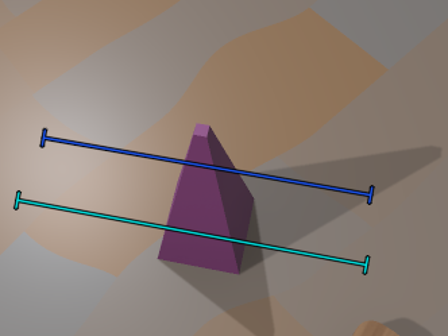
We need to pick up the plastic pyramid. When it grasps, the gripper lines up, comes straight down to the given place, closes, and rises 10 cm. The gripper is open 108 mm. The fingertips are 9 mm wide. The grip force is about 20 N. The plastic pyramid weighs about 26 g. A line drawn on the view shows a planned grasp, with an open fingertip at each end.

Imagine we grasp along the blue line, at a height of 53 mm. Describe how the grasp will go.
It's held firmly, and lifts cleanly.
